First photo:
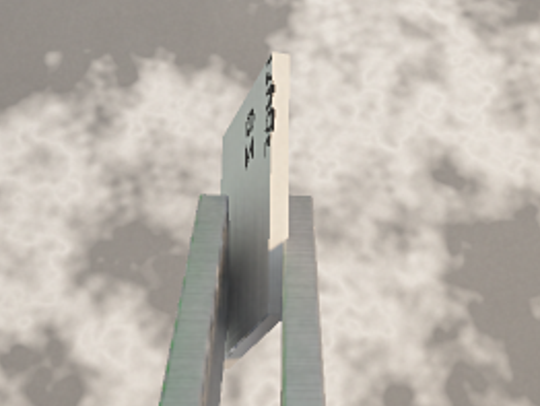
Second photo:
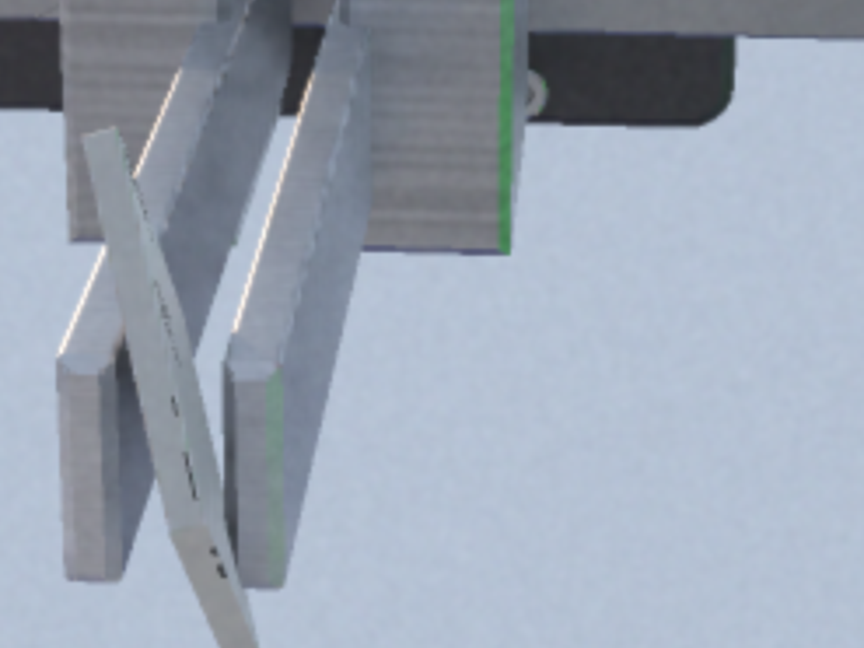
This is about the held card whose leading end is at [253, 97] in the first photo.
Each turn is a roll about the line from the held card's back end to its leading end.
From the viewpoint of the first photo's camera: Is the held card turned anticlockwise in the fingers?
No
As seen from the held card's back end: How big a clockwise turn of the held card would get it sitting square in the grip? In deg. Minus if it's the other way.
-17
